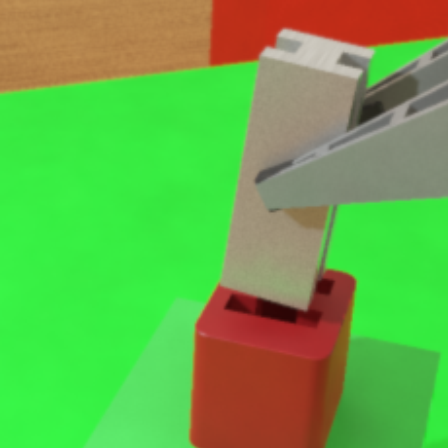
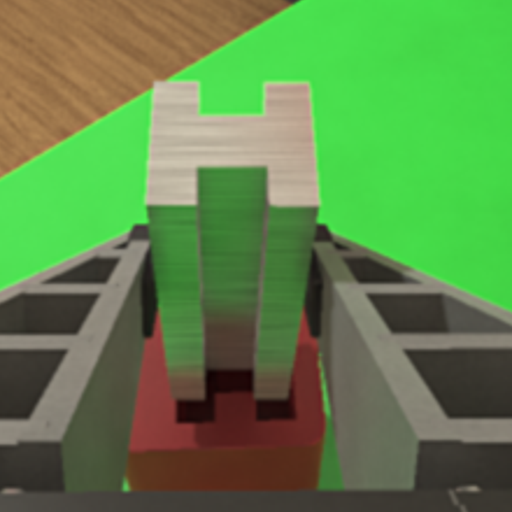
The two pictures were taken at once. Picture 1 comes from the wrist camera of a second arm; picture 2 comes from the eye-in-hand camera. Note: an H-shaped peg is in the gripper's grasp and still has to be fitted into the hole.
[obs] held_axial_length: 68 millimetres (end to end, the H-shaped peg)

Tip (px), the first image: (274, 277)
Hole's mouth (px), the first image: (280, 294)
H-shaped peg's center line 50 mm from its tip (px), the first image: (306, 116)
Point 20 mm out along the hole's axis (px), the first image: (286, 233)
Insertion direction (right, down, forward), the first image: [-0.04, 0.89, 0.46]
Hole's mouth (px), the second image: (234, 369)
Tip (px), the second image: (229, 347)
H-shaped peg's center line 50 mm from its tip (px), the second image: (231, 212)
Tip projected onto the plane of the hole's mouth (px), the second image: (230, 361)
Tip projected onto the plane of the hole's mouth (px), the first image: (272, 294)

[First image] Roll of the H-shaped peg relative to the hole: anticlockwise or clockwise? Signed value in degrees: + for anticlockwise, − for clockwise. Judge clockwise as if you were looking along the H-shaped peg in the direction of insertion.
-1

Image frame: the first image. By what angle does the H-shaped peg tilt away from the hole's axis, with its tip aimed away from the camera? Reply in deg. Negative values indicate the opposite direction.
-1

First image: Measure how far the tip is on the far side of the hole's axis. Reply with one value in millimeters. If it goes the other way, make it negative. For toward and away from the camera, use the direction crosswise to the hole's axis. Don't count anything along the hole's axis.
-0.6

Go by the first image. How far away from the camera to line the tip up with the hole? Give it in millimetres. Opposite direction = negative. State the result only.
0.6

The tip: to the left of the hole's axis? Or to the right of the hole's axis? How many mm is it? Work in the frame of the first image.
Left, 2.3 mm

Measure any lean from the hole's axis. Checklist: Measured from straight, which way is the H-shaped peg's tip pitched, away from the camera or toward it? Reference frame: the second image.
The tip is pitched 5° away from the camera.

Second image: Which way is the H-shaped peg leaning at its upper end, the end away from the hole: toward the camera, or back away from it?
Toward the camera
